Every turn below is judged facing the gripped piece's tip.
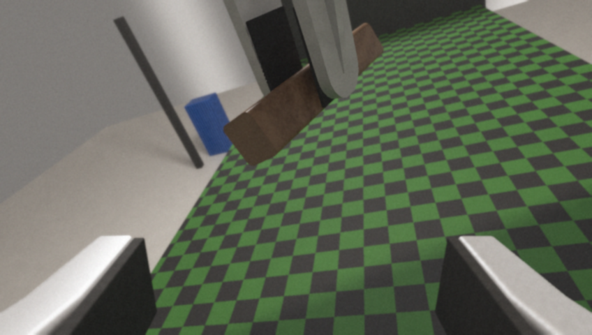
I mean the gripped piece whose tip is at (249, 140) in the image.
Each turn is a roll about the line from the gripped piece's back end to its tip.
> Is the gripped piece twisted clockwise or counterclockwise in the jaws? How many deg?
Counterclockwise, 20.6 degrees
